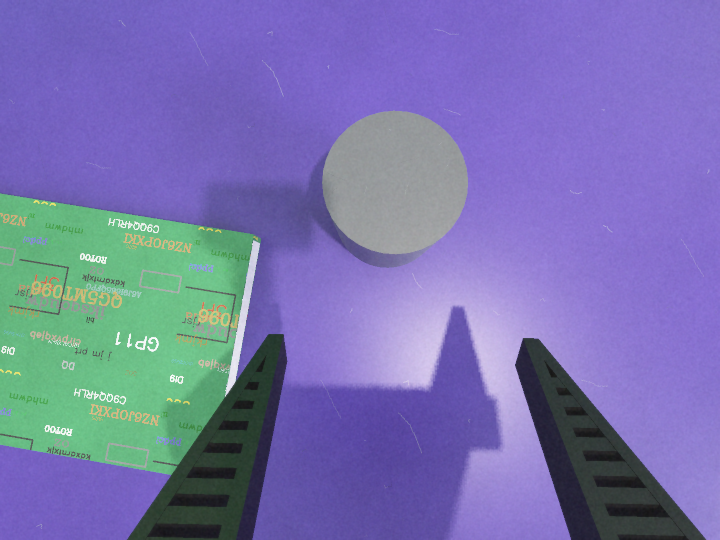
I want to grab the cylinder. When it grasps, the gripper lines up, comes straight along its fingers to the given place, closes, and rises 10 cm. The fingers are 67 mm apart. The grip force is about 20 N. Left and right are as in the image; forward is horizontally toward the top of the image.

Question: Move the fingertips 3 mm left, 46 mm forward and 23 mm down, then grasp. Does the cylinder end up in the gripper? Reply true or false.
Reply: true
